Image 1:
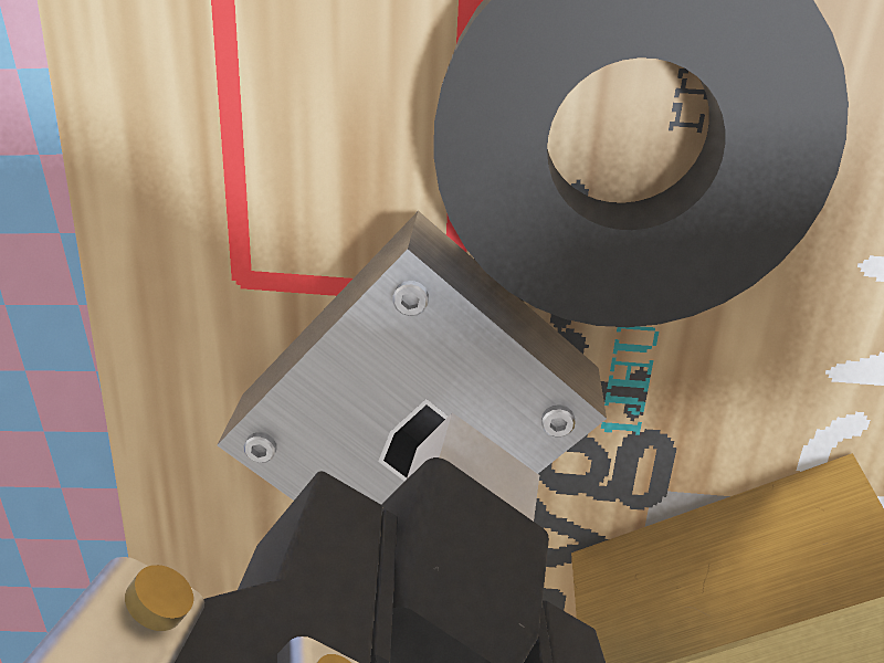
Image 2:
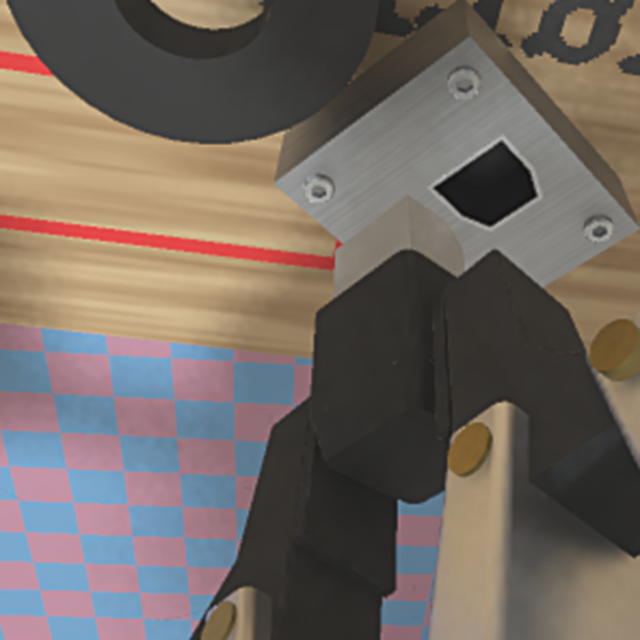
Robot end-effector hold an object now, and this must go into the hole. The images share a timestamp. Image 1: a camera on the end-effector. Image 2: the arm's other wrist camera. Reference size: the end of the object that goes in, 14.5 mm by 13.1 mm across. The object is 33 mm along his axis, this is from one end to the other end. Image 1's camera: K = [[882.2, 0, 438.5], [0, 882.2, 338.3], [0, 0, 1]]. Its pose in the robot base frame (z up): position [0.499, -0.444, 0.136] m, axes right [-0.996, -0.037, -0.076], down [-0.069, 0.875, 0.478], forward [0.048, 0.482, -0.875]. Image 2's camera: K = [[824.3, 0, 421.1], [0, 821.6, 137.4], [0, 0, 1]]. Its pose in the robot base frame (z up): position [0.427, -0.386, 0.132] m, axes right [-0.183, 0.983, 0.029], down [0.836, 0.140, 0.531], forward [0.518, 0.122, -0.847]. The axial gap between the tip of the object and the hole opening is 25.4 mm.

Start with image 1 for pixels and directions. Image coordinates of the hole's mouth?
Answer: (433, 455)

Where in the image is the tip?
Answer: (466, 471)

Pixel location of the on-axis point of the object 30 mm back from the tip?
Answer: (422, 652)

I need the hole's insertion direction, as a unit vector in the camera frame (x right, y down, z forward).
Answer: [0.08, -0.48, 0.87]

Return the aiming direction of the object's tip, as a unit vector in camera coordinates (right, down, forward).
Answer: [0.18, -0.50, 0.84]

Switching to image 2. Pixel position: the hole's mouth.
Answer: (490, 188)

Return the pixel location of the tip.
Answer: (404, 244)

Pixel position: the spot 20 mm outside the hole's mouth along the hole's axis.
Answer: (503, 264)

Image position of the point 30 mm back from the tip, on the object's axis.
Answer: (413, 436)

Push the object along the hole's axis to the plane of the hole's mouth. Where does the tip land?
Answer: (402, 146)

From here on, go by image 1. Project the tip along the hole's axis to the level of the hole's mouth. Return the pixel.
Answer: (474, 373)

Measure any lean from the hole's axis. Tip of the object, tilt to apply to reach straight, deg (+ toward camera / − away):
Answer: -3°

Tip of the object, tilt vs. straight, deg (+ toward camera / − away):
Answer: 3°

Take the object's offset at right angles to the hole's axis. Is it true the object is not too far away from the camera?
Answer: Yes

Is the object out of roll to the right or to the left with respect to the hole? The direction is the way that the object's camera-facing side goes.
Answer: left

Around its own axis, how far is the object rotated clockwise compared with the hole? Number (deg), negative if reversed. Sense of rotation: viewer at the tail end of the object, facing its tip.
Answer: -5

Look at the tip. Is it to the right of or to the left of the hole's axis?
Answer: right

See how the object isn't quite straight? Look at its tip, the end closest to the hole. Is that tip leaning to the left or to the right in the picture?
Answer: Right
